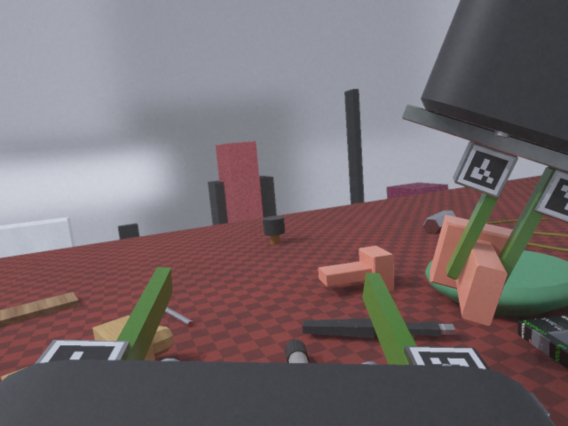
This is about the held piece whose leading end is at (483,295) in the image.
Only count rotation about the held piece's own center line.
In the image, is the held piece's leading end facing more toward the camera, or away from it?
toward
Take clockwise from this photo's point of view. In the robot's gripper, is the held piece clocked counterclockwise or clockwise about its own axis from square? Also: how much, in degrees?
9° counterclockwise
